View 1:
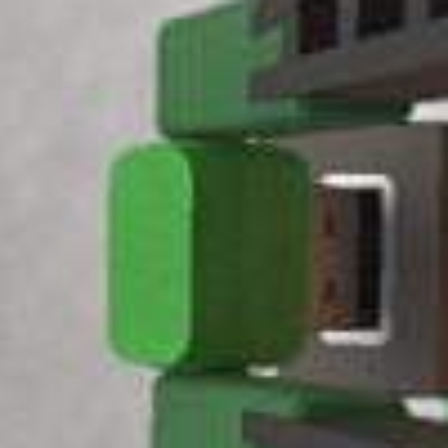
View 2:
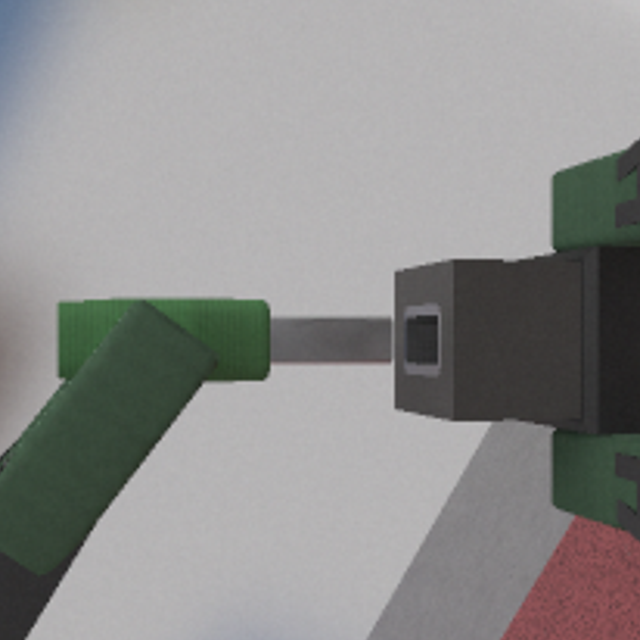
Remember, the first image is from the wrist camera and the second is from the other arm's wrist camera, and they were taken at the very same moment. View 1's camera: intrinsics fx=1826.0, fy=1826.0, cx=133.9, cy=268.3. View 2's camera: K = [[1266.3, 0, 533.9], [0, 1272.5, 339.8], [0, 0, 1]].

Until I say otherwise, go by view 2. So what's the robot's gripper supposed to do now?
It's lined up and straight, so guide it straight in.
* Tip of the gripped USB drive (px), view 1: [333, 258]
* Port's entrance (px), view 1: [355, 258]
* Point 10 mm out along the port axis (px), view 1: [304, 258]
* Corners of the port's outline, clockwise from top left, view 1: [330, 186], [383, 186], [381, 332], [328, 330]
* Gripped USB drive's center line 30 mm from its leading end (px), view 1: [151, 255]
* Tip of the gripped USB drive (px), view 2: [378, 340]
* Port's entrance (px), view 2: [421, 340]
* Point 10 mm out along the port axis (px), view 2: [324, 340]
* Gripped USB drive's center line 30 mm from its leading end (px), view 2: [62, 340]
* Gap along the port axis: 4.5 mm
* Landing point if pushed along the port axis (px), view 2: [421, 340]
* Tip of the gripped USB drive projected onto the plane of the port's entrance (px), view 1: [355, 258]
